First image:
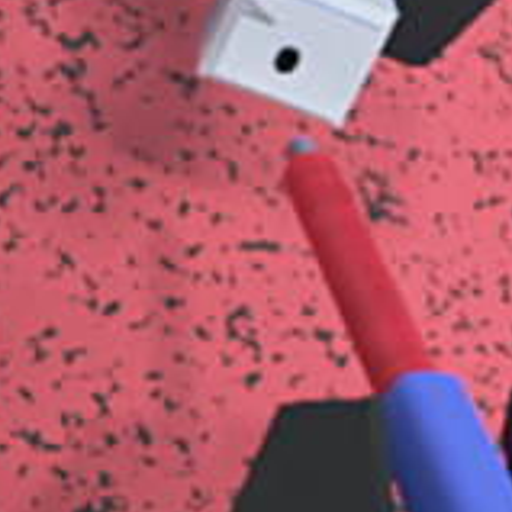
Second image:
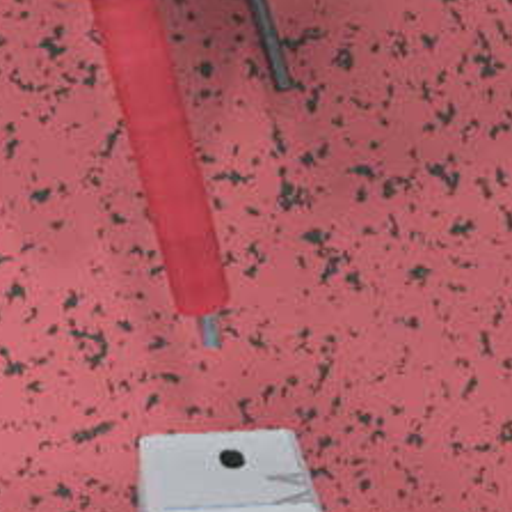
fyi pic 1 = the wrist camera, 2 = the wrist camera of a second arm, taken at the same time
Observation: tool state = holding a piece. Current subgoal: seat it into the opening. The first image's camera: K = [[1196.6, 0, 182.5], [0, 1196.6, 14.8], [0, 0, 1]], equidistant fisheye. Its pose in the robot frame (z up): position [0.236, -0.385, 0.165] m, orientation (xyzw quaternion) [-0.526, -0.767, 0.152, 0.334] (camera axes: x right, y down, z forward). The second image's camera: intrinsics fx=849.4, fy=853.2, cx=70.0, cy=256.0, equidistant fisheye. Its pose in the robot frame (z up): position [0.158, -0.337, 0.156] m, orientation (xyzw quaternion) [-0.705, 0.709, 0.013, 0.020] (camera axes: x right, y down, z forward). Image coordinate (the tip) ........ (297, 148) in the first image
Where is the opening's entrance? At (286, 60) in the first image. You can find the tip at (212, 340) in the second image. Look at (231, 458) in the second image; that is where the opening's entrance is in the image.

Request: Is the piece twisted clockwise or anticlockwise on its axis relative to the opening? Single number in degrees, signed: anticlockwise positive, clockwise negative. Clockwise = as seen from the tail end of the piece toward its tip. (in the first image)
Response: 1
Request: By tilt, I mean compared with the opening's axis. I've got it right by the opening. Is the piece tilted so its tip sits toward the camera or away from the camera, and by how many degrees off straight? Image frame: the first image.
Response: Tip toward the camera, 7°
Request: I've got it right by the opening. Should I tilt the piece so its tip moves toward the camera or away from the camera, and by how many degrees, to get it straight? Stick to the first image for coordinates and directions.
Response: Tip away from the camera, 7°
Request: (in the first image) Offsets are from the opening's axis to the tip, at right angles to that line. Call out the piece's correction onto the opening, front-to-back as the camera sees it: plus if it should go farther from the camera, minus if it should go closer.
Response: -5 mm
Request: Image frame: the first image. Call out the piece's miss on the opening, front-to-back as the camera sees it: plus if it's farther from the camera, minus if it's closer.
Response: +5 mm
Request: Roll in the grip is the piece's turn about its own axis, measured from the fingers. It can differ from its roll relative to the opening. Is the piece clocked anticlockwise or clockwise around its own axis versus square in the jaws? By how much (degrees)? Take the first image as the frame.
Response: clockwise, 25°
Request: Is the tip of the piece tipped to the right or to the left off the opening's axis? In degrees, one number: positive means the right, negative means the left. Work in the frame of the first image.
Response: -13
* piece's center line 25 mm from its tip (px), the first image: (360, 283)
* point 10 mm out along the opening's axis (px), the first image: (288, 95)
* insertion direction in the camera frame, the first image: [0.05, -0.39, 0.92]
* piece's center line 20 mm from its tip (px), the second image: (173, 185)
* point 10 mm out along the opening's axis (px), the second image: (238, 391)
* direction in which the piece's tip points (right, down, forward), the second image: [0.28, 0.87, 0.40]
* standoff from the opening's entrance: 15 mm
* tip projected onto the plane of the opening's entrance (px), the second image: (205, 440)
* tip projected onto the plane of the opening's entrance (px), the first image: (293, 92)
